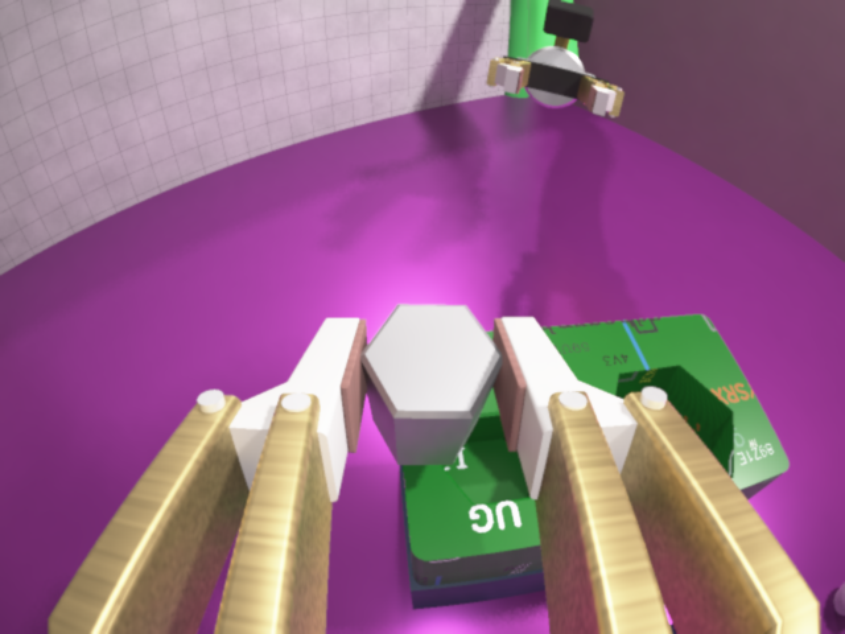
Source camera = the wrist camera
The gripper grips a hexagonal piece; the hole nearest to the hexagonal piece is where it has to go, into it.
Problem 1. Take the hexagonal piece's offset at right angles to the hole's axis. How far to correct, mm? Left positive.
-23.1 mm
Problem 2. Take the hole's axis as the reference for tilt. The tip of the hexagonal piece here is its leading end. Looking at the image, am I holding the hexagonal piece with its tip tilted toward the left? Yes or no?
Yes
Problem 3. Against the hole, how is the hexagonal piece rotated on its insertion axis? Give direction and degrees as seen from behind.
Clockwise 6°
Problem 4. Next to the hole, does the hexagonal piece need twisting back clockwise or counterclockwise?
counterclockwise
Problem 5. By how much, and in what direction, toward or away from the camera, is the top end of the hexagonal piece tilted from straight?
12° toward the camera
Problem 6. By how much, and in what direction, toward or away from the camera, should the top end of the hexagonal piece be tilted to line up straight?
12° away from the camera
